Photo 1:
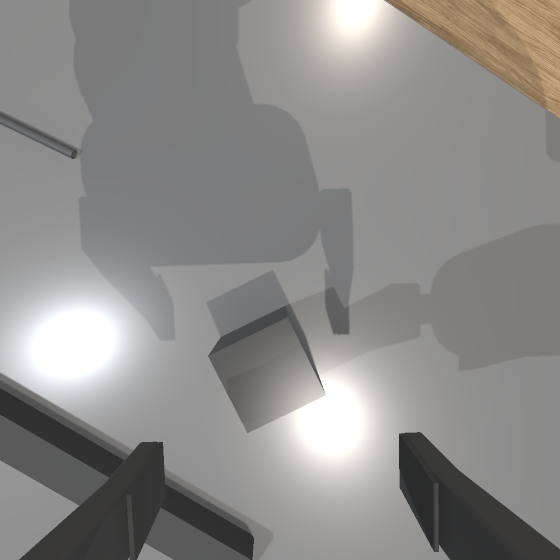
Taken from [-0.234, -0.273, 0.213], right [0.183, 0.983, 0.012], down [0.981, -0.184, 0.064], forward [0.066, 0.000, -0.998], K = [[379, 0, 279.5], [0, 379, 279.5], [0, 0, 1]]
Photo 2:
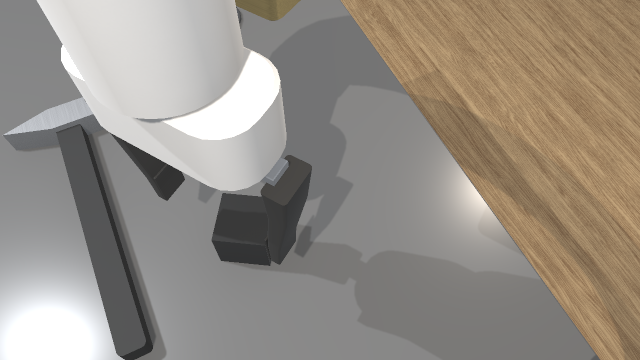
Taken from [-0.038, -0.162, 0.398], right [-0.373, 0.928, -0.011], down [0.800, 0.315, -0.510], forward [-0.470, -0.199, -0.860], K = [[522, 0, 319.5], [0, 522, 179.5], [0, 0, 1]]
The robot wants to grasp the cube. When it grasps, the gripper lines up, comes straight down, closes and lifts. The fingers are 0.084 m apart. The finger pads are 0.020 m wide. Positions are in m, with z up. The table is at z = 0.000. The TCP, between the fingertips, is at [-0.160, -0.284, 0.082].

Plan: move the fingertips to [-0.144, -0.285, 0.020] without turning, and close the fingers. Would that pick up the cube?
No.

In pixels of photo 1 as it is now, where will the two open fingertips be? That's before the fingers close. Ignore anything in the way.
[204, 430] and [364, 425]

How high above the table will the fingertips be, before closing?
0.020 m
